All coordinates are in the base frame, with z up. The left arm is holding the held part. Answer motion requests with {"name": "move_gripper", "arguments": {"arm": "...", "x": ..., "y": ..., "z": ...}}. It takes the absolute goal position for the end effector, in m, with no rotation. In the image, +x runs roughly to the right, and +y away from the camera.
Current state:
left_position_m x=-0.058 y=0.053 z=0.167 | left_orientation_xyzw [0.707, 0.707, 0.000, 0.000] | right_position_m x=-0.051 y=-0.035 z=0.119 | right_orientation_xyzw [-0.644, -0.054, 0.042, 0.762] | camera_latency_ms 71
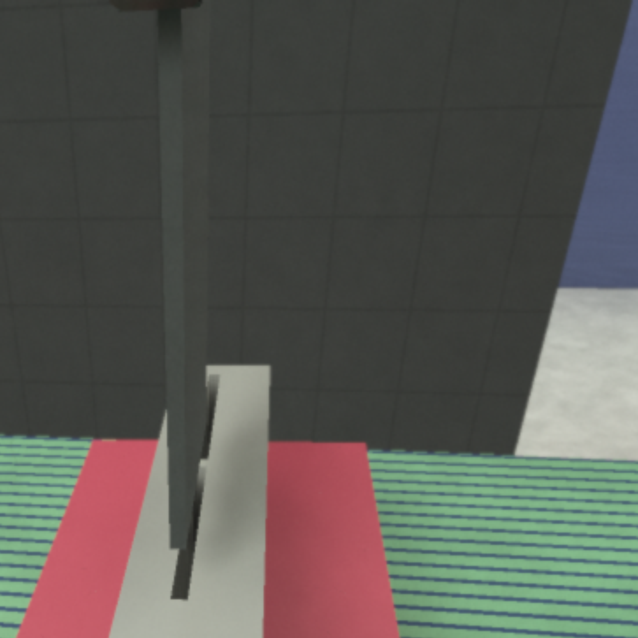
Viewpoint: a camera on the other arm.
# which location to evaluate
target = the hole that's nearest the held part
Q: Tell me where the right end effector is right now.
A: x=-0.051 y=-0.035 z=0.119
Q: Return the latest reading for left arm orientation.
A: [0.707, 0.707, 0.000, 0.000]
